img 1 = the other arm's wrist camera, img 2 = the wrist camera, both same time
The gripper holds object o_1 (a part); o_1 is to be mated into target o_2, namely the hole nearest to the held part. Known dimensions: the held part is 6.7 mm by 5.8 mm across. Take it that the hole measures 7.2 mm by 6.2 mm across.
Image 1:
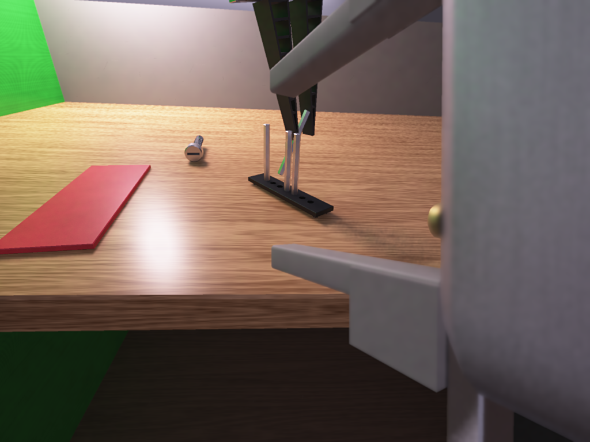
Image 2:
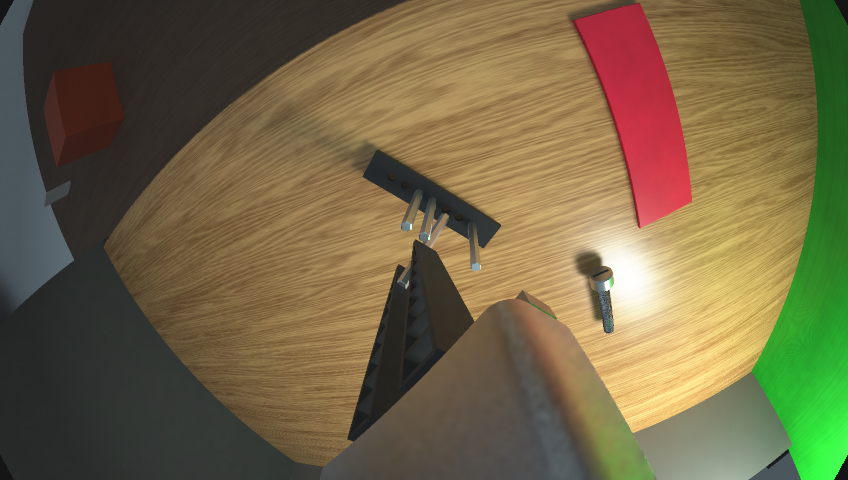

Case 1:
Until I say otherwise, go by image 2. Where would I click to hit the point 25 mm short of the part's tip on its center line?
(431, 238)

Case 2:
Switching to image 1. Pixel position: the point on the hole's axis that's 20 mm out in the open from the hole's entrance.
(280, 168)

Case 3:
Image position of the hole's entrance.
(280, 186)

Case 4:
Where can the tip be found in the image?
(280, 174)

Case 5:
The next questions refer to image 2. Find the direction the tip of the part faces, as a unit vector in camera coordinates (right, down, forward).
[0.40, -0.61, 0.68]

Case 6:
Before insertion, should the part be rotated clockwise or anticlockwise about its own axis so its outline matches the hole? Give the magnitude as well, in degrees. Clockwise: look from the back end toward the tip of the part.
Unclear from this view: probably between 8 degrees clockwise and 20 degrees anticlockwise. I'd look again from closer, or from another side.

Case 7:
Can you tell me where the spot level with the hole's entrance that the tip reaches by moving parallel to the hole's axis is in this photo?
(446, 209)

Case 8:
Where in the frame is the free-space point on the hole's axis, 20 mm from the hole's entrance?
(444, 219)

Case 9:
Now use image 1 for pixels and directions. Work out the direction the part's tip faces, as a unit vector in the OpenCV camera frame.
[-0.41, 0.85, 0.33]

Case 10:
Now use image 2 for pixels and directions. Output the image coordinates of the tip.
(445, 216)

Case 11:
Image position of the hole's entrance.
(445, 209)

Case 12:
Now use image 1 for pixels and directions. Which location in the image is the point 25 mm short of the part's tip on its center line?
(290, 151)

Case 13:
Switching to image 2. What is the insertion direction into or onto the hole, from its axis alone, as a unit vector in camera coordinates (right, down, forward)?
[0.10, -0.45, 0.89]

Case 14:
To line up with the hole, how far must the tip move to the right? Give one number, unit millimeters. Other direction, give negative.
-0.1

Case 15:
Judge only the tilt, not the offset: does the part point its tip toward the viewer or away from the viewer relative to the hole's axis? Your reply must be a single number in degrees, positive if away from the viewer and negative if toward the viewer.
-15

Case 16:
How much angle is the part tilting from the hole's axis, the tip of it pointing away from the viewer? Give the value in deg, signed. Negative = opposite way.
-15

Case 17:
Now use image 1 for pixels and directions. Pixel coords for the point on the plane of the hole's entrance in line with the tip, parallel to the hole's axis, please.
(279, 186)

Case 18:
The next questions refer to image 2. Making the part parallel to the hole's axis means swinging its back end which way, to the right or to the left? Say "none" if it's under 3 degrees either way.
Right

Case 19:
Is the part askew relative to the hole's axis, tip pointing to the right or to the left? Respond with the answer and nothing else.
Right
